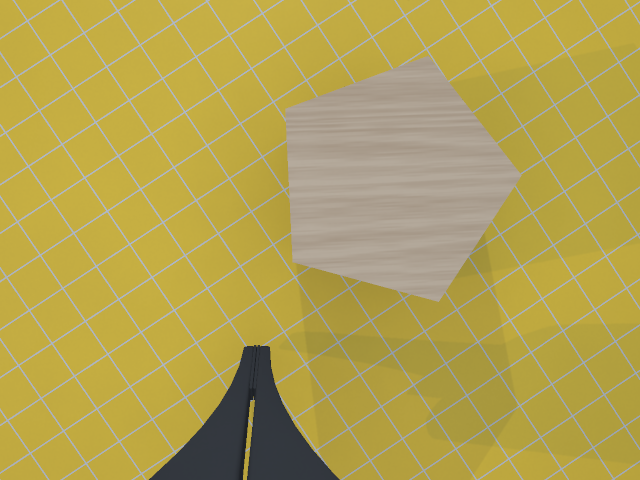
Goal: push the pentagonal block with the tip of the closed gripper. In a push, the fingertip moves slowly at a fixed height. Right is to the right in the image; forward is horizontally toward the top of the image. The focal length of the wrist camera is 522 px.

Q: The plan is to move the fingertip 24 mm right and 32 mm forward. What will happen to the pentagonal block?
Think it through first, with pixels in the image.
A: The push goes from (257, 350) to (344, 237).
In the image, it goes mostly up.
The center of mass is at (383, 187). Projected to the push's height, it's at (377, 190).
The push's line passes through the center of mass.
Pushing up, through the center of mass, slides it with almost no turn.
Answer: It slides along with almost no turn.
